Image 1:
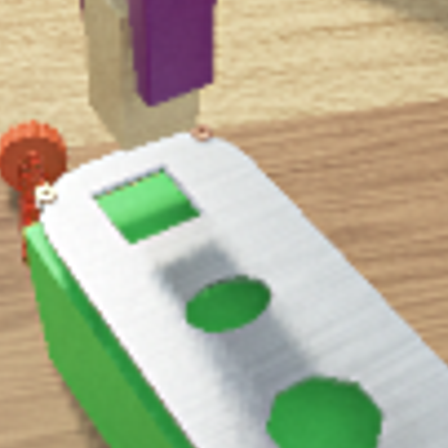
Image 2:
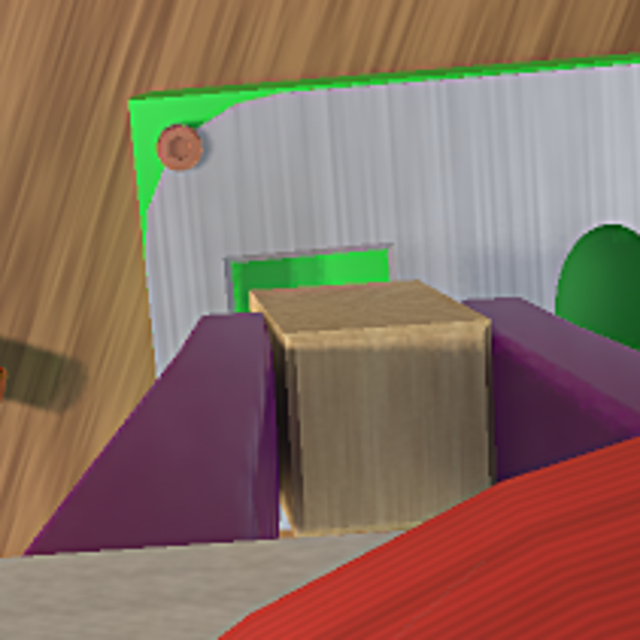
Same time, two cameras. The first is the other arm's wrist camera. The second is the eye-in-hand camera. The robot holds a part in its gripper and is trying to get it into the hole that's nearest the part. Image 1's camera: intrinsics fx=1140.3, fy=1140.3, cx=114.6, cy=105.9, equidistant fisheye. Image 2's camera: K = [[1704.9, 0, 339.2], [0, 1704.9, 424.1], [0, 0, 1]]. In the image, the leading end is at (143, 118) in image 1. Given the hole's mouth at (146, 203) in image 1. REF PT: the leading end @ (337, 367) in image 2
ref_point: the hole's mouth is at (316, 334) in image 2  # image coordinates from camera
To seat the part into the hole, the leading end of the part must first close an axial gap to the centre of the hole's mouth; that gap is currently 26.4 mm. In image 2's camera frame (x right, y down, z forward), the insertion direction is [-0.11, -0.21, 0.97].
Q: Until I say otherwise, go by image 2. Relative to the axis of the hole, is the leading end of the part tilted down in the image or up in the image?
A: Down

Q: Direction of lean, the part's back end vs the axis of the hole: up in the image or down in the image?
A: Up

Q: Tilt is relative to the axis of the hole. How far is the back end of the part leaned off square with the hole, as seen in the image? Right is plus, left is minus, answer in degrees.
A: 2°

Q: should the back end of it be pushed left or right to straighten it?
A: left

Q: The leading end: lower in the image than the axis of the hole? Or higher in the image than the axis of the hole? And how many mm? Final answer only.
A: 1 mm higher
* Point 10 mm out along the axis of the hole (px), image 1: (144, 172)
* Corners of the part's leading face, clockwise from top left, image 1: (94, 109), (158, 87), (193, 128), (126, 152)
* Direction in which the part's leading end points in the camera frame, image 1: [0.03, 0.77, 0.64]
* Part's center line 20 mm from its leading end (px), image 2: (364, 397)
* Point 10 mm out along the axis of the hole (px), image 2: (324, 348)
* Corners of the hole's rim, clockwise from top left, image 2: (231, 264), (388, 249), (399, 403), (245, 419)
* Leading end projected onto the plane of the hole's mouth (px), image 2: (315, 330)
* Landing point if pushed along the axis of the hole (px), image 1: (148, 202)
